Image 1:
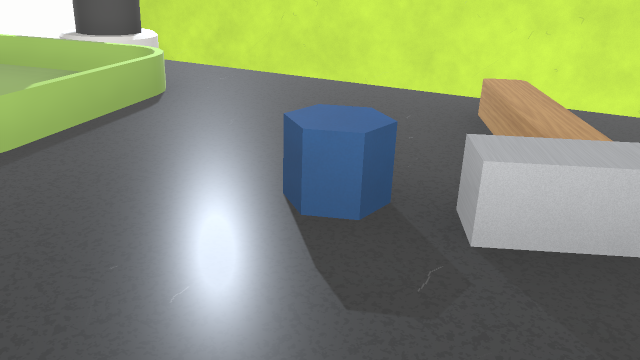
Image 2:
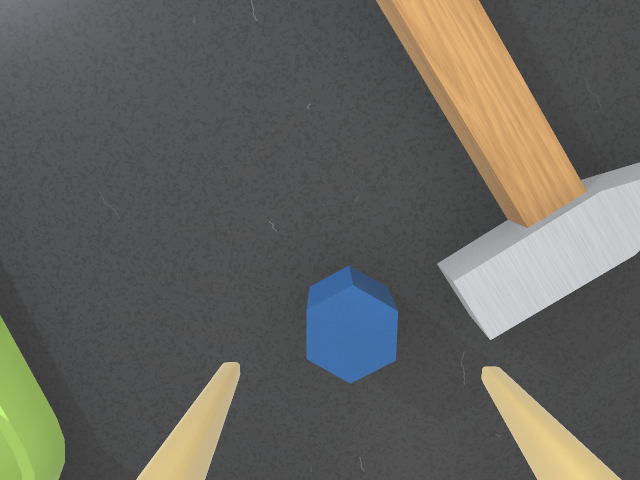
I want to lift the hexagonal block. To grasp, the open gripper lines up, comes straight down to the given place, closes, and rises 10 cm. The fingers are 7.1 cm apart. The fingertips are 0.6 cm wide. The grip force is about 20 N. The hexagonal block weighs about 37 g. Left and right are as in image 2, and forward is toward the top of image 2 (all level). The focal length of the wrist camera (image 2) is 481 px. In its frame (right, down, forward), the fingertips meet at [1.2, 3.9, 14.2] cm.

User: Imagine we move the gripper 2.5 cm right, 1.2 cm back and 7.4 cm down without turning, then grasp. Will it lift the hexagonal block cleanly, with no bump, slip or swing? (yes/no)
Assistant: no
